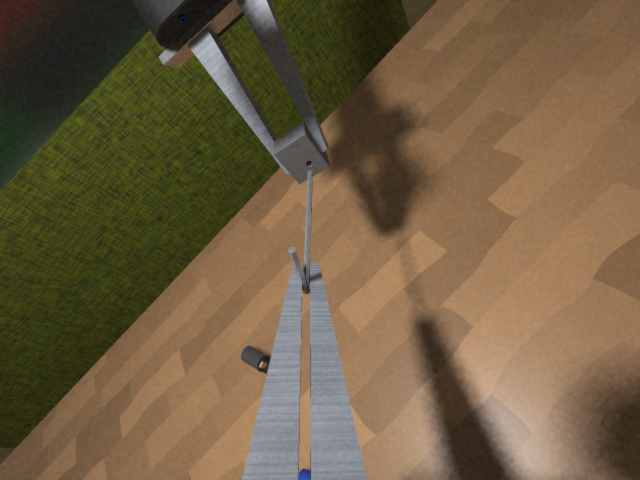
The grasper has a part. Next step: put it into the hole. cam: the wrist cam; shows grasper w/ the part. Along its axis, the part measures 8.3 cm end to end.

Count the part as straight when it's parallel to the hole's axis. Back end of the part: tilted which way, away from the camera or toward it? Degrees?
Away from the camera, 5°
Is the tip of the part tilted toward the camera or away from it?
toward
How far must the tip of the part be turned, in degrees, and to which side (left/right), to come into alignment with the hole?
4 degrees, left
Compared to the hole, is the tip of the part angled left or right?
Right.
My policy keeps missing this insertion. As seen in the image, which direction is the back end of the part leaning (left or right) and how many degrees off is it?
Left, 4 degrees
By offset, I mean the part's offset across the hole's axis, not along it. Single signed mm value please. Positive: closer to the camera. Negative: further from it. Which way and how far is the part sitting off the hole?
1.3
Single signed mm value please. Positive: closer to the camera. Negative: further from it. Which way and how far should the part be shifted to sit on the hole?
-1.3
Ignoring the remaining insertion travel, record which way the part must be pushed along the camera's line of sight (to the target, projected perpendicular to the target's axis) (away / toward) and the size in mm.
Away, 1.3 mm
